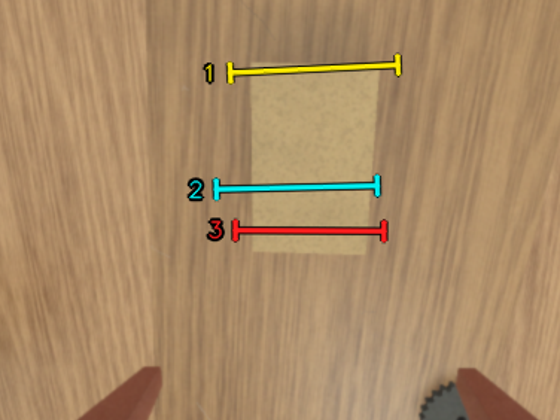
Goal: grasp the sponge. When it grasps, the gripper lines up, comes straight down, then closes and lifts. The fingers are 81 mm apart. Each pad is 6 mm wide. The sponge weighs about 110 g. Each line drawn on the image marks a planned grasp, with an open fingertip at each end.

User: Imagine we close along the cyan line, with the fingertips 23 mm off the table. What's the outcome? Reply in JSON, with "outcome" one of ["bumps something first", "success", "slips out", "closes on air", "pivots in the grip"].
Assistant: {"outcome": "success"}
